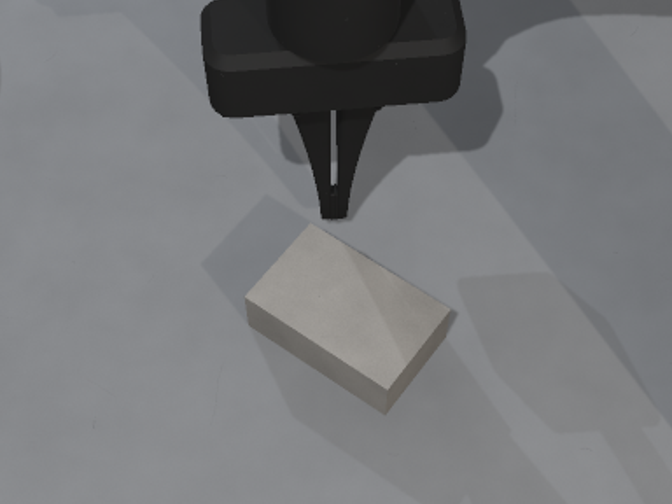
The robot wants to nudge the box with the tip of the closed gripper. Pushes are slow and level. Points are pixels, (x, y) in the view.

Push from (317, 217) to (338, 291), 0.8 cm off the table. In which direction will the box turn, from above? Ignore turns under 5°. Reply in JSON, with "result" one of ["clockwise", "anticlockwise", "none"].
{"result": "anticlockwise"}
